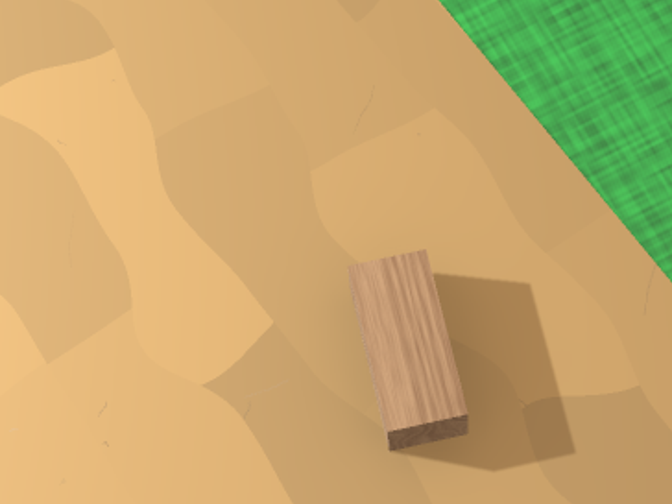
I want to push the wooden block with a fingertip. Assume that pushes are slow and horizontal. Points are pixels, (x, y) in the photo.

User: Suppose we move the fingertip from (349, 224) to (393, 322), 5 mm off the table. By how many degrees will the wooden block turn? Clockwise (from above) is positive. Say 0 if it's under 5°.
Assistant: 0
